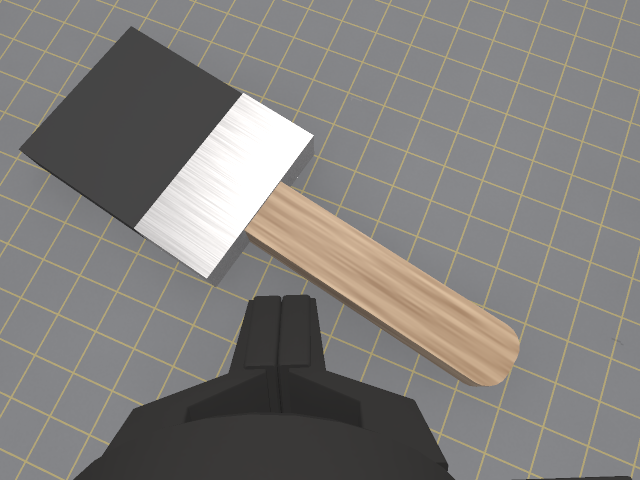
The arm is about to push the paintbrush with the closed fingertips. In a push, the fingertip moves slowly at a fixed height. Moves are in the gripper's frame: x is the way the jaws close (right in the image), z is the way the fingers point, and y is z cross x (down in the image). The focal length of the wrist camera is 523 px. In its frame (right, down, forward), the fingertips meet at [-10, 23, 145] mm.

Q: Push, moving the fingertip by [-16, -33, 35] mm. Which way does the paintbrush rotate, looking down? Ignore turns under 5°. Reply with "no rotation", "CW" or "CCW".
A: no rotation

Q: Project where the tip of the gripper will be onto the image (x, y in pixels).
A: [228, 165]

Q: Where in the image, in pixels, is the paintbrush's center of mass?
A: [239, 195]

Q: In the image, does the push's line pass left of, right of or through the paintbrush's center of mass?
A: Through it
